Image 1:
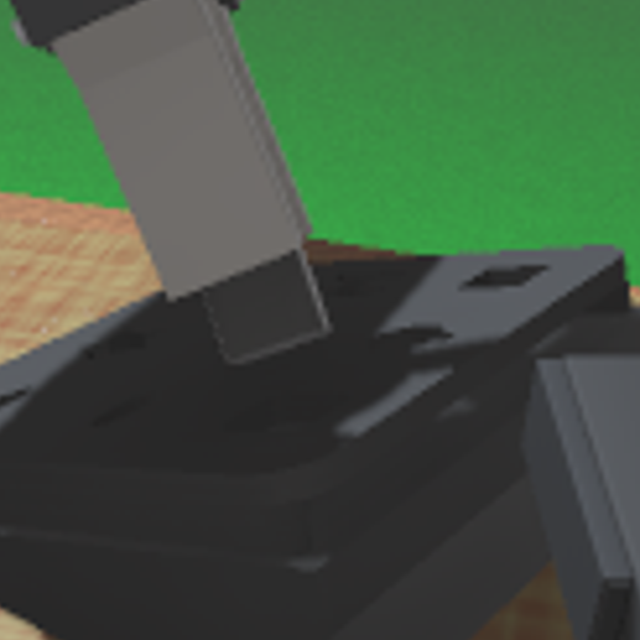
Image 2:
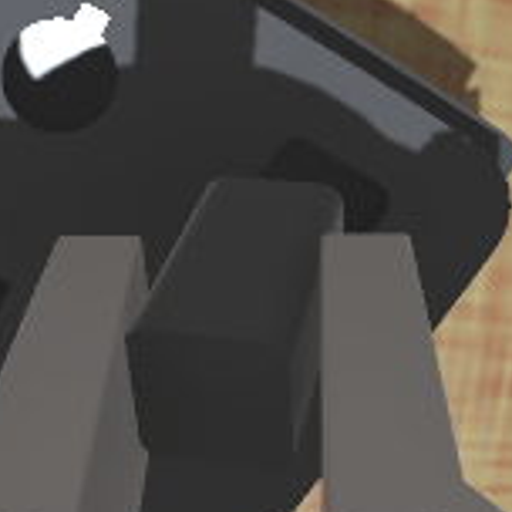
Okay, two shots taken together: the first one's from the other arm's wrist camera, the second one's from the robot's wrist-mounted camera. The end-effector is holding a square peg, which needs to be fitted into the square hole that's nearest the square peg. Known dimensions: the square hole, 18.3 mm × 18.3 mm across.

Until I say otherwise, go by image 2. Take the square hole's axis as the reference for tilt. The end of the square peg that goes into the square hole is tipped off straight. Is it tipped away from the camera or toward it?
toward
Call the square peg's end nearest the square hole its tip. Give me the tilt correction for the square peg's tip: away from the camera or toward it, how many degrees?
Away from the camera, 4°
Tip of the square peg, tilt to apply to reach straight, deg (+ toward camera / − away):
-4°
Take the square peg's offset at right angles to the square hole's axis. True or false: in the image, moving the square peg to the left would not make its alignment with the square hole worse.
False
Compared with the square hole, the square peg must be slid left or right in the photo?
Right
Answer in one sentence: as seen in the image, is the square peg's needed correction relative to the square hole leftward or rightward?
Its needed correction is rightward.
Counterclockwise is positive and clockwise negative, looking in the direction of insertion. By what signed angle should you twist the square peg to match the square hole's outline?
-34°
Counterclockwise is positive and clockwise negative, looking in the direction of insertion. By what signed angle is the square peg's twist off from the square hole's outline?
+34°
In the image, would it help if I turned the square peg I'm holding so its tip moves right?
No
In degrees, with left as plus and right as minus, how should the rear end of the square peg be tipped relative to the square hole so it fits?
-19°
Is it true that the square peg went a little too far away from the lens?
No
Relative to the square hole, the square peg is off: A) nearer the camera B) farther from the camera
A
